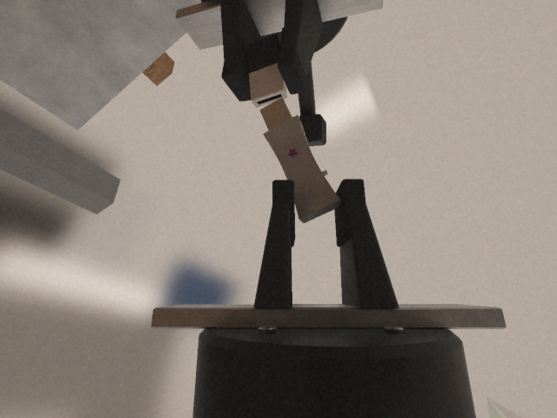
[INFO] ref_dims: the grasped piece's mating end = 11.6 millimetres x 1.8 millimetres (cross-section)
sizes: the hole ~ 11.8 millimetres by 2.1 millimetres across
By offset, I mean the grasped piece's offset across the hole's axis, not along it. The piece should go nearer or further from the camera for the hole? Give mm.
Further, 1.4 mm.
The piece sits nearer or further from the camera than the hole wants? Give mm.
Nearer, 1.4 mm.
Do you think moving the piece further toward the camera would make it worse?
Yes
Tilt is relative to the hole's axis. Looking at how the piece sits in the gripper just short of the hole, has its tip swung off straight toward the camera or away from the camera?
Its tip has swung 3° away from the camera.
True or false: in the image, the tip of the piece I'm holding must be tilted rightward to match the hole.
True
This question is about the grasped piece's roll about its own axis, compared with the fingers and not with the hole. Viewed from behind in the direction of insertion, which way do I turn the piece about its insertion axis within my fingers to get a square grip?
Clockwise
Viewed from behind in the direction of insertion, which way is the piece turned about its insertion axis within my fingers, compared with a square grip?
Anticlockwise
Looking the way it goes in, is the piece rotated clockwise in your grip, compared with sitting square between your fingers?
No
